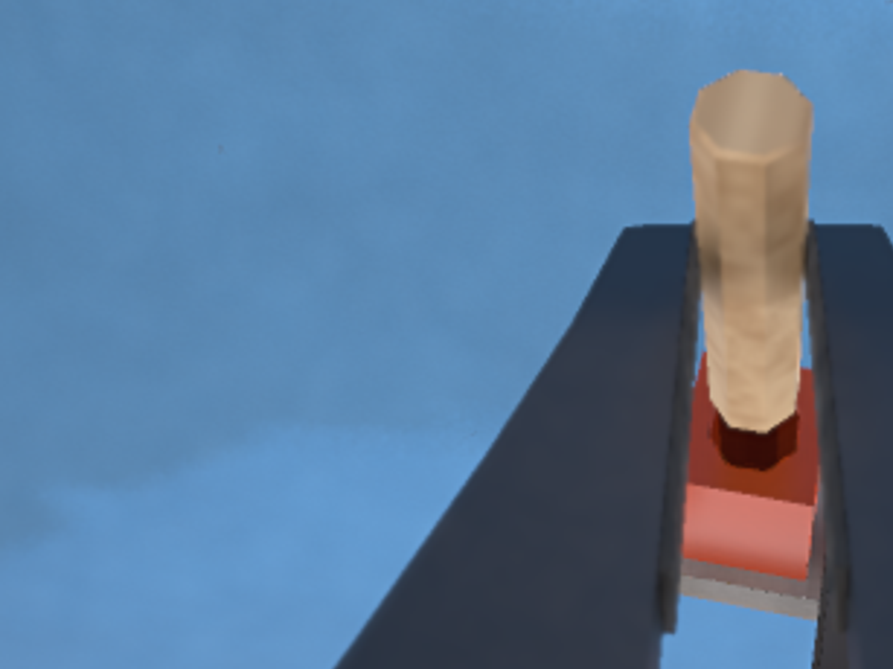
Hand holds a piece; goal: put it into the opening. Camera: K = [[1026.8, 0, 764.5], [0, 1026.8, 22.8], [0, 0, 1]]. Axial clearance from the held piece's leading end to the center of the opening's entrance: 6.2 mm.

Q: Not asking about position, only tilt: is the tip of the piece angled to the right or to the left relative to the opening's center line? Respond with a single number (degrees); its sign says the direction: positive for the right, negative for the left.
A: 0.3
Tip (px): [755, 390]
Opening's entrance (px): [755, 424]
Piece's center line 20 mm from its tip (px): [753, 253]
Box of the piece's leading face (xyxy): [711, 350, 798, 433]
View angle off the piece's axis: 26.1°
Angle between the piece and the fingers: 68.4°
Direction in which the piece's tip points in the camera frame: [0.00, 0.72, 0.70]
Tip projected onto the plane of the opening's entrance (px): [755, 424]
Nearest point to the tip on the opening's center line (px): [755, 390]
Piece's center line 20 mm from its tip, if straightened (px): [755, 253]
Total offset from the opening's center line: 0 mm
